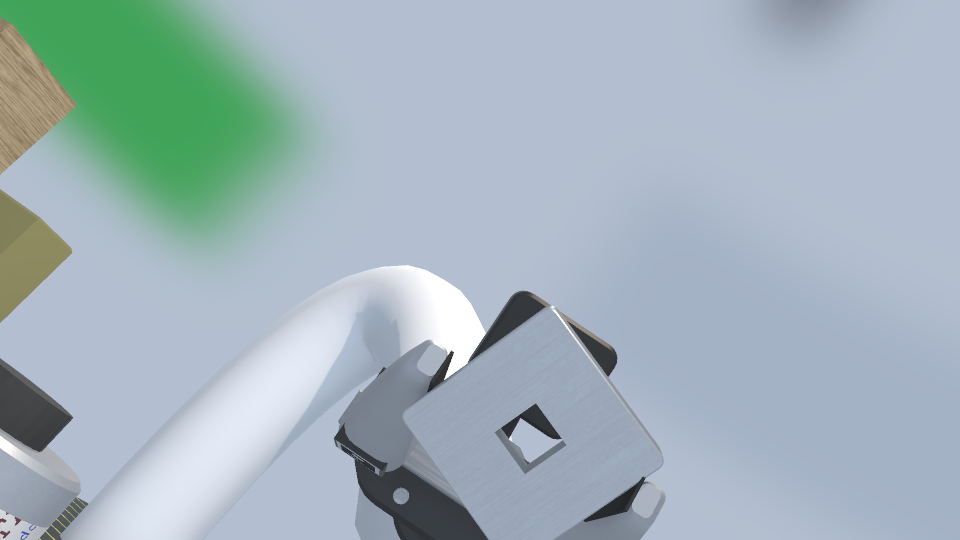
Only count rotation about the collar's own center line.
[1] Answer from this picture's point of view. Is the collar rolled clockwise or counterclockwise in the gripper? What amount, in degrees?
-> clockwise, 21°
